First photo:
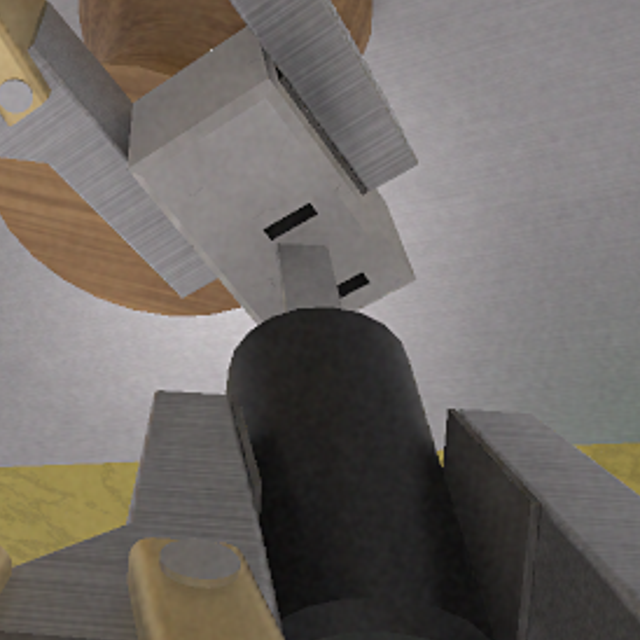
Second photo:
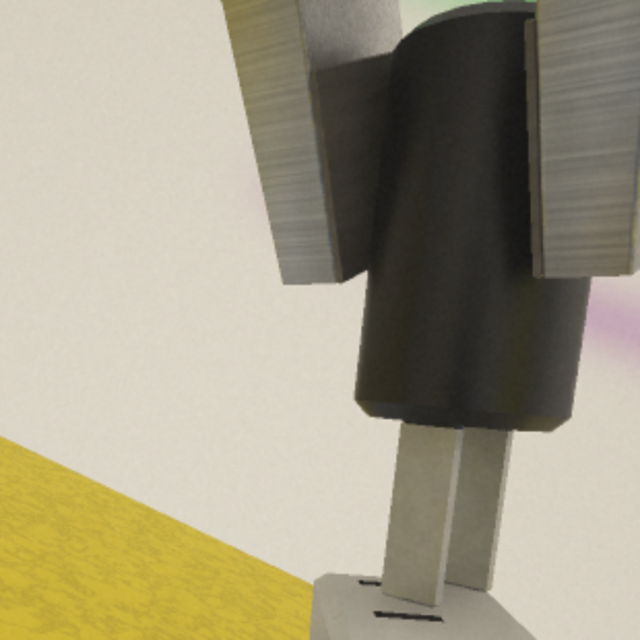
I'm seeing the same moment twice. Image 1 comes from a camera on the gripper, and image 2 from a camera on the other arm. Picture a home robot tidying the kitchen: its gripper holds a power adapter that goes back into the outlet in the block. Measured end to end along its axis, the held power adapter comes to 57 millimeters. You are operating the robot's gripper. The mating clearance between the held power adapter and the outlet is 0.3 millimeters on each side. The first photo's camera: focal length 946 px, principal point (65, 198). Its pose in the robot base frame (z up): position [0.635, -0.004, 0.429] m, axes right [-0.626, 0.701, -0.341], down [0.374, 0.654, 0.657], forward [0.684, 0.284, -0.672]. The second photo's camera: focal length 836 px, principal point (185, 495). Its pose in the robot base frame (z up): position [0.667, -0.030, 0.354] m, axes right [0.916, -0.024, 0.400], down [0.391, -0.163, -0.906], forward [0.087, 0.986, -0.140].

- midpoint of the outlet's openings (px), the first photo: (317, 256)
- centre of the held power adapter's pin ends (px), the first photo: (295, 287)
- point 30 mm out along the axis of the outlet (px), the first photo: (356, 417)
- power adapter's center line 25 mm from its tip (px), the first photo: (318, 425)
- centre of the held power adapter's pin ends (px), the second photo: (437, 593)
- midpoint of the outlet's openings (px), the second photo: (397, 599)
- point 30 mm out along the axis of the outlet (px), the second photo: (425, 319)
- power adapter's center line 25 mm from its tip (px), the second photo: (466, 367)
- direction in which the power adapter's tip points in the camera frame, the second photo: [-0.09, 0.99, 0.14]
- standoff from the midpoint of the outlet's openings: 0.4 mm
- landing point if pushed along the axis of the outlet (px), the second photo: (437, 597)
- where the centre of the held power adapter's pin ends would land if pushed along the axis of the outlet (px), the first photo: (295, 286)
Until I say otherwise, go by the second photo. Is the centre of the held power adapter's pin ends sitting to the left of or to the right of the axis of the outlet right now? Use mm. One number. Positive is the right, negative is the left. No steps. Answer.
4.1
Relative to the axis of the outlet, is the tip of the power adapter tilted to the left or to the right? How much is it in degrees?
1 degree left
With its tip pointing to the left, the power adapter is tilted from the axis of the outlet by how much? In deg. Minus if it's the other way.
1
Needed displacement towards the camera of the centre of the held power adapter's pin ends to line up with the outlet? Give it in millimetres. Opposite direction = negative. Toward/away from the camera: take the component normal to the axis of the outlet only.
3.3
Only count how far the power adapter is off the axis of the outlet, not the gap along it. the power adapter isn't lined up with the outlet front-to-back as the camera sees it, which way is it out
back, away from the camera
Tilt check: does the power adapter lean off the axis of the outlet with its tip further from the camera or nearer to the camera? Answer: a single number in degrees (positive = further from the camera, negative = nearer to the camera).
-1
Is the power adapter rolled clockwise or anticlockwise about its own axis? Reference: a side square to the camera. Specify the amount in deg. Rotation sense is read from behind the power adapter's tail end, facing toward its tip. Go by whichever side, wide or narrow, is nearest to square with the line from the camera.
25 degrees clockwise
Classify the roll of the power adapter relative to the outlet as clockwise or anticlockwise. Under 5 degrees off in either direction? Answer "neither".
clockwise
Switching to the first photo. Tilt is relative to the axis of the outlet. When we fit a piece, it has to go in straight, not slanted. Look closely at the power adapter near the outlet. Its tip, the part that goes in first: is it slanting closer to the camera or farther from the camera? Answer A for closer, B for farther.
A
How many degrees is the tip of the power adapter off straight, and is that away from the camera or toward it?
2°, toward the camera
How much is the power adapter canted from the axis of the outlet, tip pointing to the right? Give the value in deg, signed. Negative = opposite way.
1
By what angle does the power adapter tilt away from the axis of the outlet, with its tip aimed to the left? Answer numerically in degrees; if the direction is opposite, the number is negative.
-1
